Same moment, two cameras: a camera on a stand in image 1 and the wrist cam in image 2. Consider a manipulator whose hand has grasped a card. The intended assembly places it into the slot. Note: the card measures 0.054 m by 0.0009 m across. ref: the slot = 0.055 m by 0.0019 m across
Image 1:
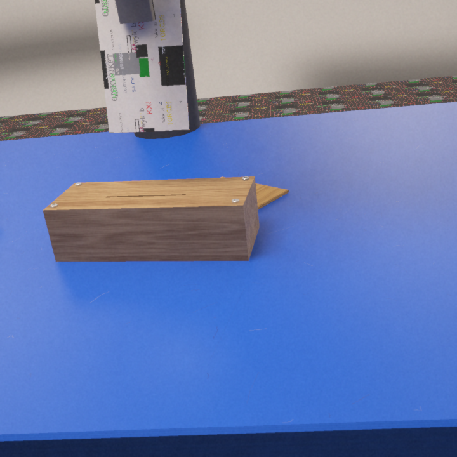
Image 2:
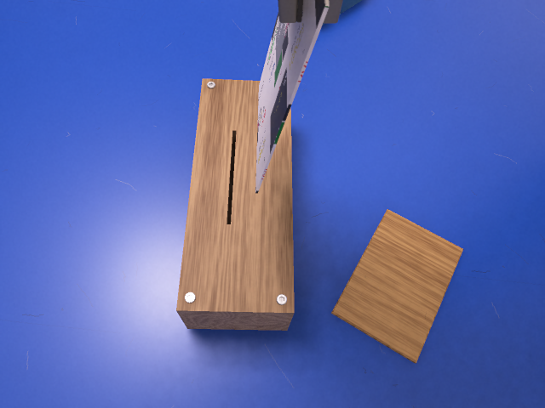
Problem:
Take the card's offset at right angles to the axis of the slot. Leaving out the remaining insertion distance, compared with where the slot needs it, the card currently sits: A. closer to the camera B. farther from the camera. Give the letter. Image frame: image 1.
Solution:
B
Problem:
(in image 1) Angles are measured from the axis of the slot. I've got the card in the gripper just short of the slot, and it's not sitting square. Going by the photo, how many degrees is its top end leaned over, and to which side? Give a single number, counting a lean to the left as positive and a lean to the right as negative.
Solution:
-4°
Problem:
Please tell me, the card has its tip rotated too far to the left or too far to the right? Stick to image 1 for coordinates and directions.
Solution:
Too far to the left.
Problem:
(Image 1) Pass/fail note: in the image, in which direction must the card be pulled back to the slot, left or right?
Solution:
Left
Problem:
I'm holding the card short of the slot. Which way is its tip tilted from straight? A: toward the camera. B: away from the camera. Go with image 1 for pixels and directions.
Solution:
A
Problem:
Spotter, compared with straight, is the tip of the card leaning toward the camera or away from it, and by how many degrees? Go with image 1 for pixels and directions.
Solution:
Toward the camera, 8°
